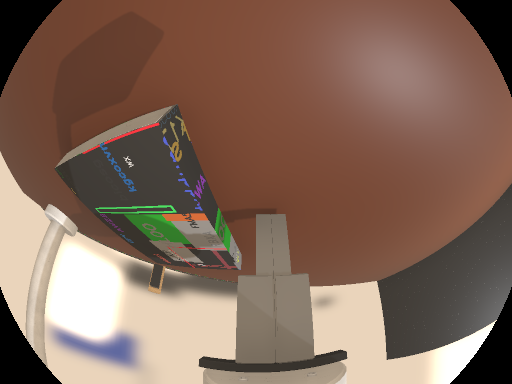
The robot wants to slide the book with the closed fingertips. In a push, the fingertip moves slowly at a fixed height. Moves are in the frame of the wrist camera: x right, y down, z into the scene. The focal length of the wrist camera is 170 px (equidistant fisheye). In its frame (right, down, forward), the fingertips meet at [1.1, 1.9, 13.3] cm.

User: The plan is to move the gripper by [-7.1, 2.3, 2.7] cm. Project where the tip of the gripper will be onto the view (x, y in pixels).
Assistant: [196, 234]

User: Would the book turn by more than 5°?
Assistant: Yes.

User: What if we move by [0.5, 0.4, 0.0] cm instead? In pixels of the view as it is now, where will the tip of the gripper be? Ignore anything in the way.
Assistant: [277, 220]

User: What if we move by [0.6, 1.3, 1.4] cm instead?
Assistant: [275, 228]

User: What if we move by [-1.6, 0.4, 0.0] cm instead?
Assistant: [250, 221]
